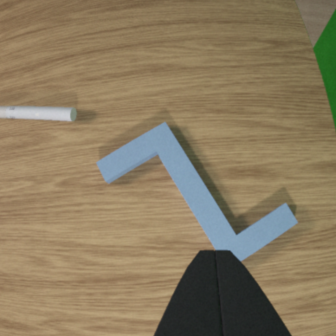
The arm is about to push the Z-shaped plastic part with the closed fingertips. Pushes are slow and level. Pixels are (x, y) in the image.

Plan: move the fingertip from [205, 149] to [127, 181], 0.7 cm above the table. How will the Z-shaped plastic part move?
It slides, and turns counterclockwise by about 35° (seen from above).

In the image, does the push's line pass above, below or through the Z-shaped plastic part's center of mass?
Above it

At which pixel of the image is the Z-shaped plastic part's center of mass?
[195, 193]

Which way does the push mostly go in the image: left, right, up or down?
left
